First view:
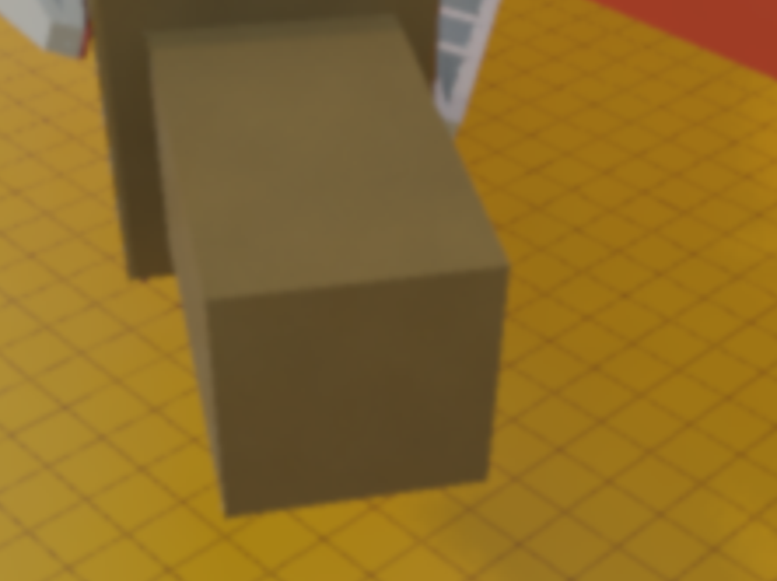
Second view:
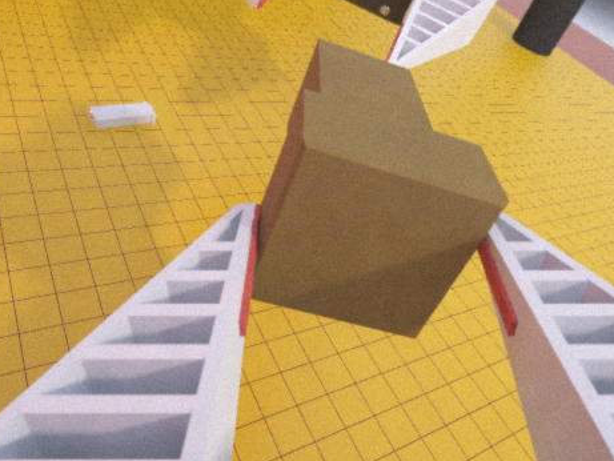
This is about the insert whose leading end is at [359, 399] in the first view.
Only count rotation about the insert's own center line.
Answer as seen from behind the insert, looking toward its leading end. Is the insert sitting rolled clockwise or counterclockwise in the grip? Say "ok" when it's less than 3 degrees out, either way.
Clockwise

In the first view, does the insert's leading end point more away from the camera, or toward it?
Toward

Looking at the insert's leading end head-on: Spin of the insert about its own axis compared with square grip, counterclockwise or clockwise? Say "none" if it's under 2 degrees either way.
Counterclockwise

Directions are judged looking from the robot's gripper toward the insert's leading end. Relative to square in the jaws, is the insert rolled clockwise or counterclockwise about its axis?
Clockwise
